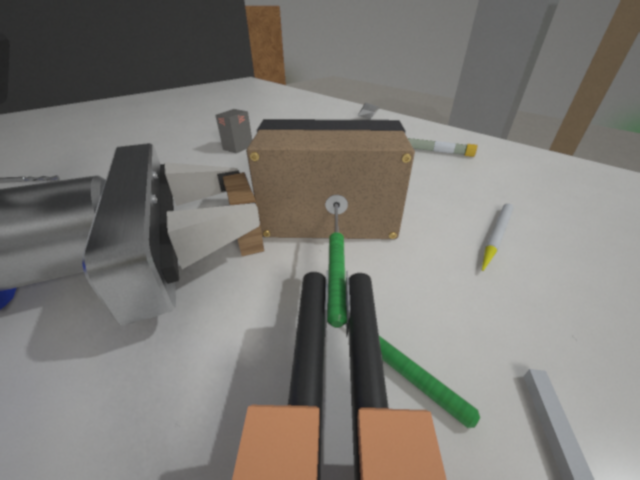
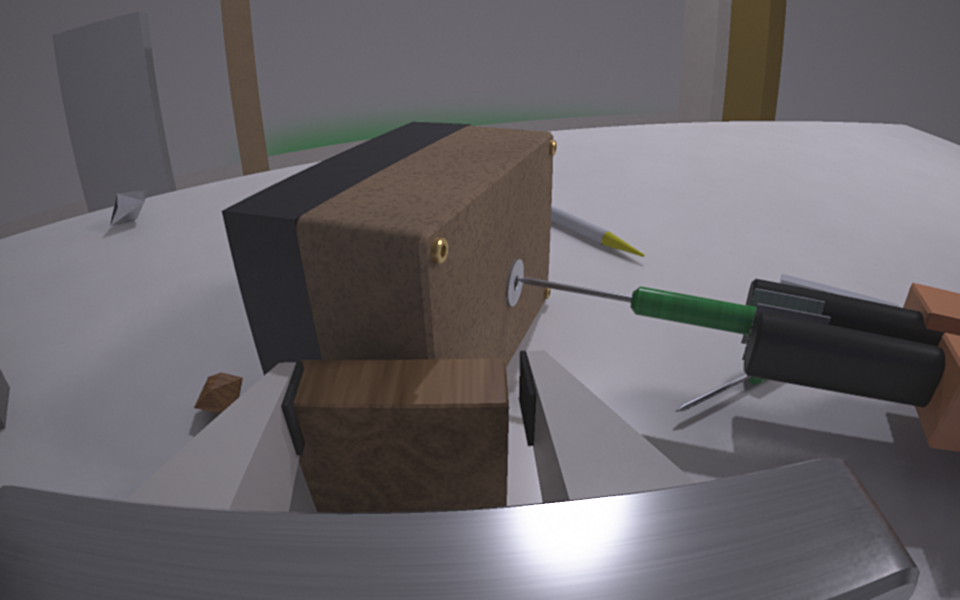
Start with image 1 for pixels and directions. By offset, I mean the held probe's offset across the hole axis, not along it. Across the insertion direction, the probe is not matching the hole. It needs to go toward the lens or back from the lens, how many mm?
Back from the lens, 1.5 mm.

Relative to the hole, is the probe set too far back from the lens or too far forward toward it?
Too far forward toward the lens, 1.5 mm.

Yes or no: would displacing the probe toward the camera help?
No
